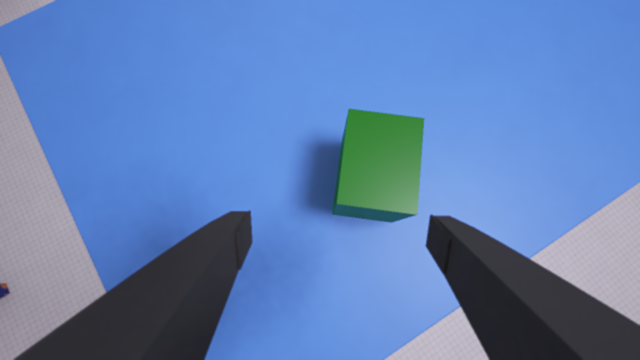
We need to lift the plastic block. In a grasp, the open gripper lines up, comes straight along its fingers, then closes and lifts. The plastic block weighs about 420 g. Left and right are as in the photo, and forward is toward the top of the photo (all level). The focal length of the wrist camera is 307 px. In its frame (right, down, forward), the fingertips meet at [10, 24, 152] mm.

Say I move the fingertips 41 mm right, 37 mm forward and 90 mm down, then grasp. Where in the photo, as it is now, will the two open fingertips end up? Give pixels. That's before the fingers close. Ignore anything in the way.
[328, 186] and [436, 189]

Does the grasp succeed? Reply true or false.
true
